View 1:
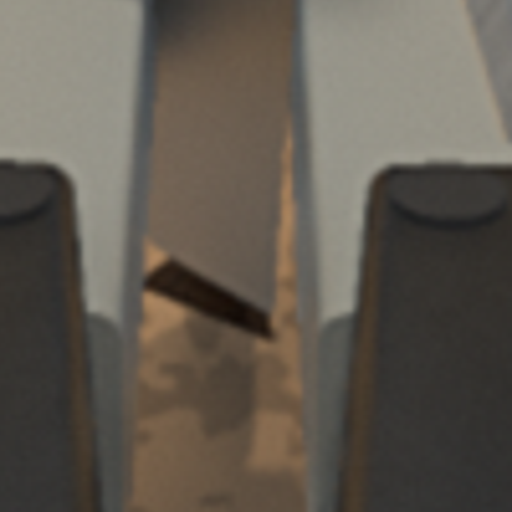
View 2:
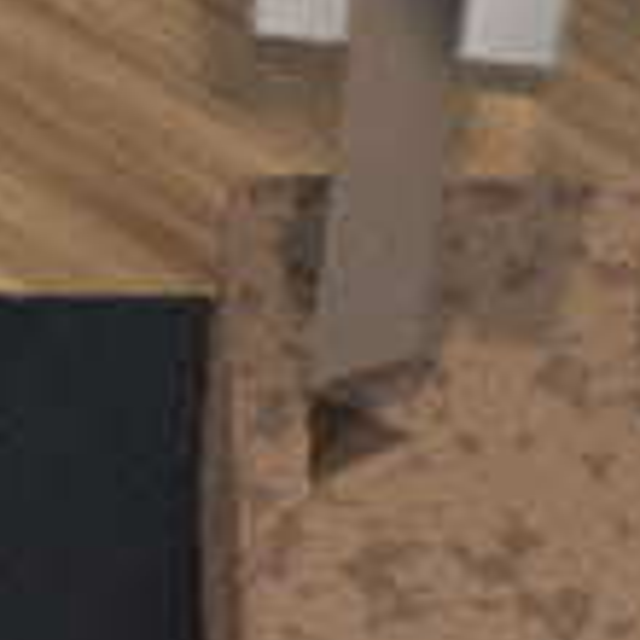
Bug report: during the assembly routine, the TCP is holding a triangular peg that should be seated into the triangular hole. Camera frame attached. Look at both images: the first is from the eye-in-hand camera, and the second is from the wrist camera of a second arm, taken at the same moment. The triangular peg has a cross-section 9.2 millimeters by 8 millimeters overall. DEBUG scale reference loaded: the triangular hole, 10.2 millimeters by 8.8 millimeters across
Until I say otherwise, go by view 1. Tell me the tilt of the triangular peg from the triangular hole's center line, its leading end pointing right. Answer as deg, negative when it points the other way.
+1
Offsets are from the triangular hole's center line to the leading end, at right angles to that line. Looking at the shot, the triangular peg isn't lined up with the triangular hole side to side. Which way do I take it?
Left
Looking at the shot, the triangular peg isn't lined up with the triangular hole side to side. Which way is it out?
Right
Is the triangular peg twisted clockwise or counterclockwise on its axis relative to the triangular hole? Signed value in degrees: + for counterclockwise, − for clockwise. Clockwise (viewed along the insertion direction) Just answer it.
-8
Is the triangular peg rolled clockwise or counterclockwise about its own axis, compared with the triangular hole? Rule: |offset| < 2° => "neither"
clockwise
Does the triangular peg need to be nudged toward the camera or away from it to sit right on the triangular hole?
Away from it
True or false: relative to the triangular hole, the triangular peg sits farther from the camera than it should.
False
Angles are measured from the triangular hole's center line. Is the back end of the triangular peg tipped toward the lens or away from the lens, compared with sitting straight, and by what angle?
Away from the lens, 3°
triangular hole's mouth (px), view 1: (219, 273)
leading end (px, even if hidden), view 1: (232, 248)
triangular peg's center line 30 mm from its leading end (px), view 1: (239, 40)
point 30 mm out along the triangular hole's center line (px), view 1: (229, 103)
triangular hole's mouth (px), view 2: (344, 435)
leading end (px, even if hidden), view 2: (346, 352)
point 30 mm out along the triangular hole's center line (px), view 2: (380, 143)
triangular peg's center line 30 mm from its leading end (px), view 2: (385, 61)
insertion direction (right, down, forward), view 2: [-0.03, 0.62, 0.78]
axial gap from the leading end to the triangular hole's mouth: 8.0 mm
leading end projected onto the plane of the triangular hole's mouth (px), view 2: (337, 425)
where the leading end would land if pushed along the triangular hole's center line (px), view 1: (229, 288)
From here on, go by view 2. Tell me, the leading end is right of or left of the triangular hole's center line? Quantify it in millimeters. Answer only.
left, 0.7 mm
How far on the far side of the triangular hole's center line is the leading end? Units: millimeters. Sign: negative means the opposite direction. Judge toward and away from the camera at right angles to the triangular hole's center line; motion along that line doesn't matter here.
+1.0
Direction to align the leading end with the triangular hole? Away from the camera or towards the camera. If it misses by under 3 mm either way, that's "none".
none
